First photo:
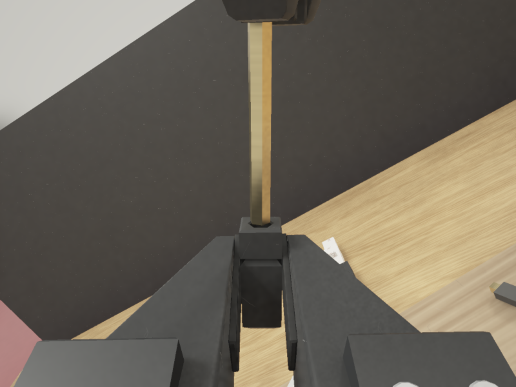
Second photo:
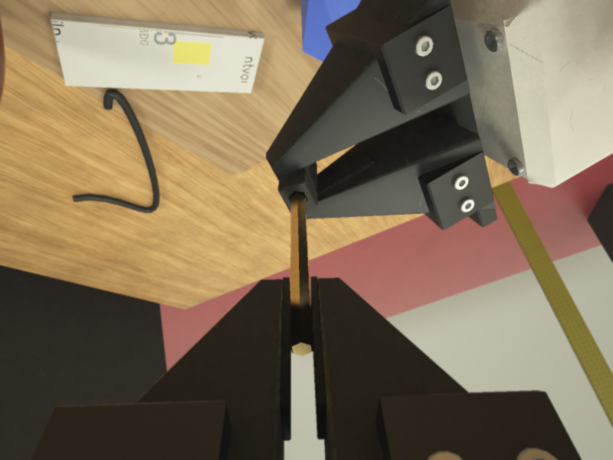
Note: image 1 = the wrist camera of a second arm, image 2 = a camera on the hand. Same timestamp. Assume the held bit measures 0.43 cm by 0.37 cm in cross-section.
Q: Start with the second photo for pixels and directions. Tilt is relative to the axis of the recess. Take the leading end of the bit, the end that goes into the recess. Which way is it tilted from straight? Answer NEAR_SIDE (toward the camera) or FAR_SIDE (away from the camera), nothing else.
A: FAR_SIDE

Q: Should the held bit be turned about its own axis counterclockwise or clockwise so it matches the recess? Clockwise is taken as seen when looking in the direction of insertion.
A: Counterclockwise

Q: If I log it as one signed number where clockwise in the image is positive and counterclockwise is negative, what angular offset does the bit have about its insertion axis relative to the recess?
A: 18°
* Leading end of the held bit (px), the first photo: (260, 222)
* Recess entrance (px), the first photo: (260, 223)
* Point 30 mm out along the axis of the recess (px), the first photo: (258, 67)
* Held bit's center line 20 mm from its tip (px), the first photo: (259, 123)
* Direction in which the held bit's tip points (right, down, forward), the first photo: [0.00, 0.94, 0.35]
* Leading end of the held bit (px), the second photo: (298, 199)
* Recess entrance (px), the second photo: (297, 198)
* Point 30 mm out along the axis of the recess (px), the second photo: (293, 281)
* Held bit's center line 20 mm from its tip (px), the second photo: (299, 248)
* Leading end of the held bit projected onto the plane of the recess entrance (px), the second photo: (298, 199)
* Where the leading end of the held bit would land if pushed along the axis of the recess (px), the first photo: (260, 223)
